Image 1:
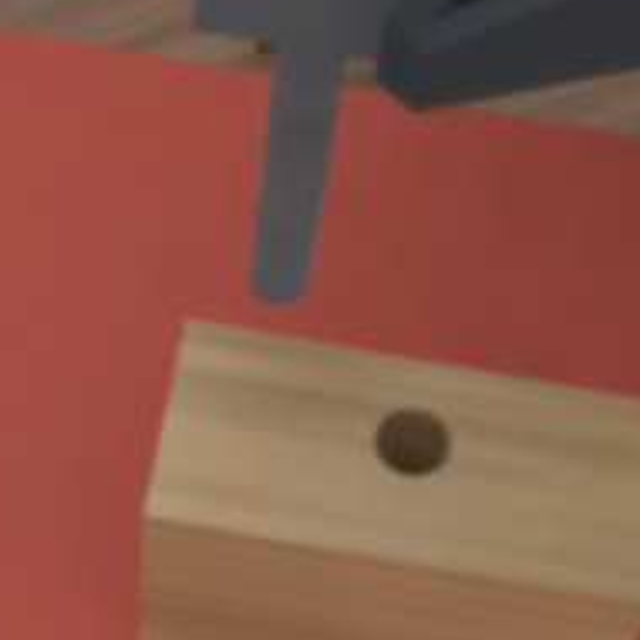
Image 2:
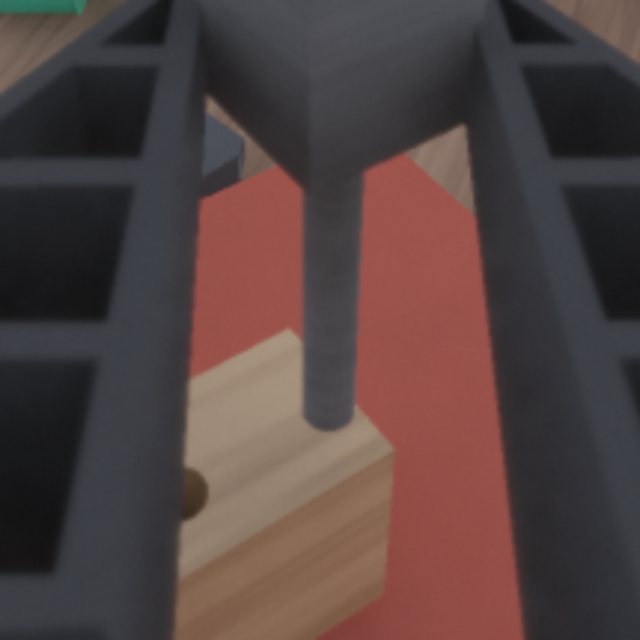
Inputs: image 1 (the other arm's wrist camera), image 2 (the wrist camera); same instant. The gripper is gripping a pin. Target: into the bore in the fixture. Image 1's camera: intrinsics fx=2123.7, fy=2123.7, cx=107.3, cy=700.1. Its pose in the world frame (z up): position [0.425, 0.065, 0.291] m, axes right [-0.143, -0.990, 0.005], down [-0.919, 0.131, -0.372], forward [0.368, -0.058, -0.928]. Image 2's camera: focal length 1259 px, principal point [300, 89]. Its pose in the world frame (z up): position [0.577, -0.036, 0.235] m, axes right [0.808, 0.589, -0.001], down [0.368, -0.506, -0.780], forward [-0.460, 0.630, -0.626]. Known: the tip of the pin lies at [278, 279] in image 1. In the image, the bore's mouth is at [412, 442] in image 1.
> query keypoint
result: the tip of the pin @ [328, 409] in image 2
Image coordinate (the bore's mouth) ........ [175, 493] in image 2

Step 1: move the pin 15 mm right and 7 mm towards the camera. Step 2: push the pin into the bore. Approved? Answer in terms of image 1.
Yes. It's already straight, so go ahead.

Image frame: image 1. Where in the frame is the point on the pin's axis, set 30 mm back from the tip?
[309, 67]

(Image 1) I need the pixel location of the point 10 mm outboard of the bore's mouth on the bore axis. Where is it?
[427, 389]

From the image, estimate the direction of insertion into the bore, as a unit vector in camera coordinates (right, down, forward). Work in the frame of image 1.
[0.00, 0.37, 0.93]

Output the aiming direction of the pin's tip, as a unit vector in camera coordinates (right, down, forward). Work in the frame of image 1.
[0.00, 0.37, 0.93]

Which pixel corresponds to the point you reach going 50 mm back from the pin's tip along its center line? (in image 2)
[336, 30]

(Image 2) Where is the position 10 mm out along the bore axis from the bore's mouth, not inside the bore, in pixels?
[170, 439]

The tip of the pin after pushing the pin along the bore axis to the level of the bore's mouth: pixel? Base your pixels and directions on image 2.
[326, 475]

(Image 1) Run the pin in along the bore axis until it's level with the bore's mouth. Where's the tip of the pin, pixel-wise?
[269, 347]
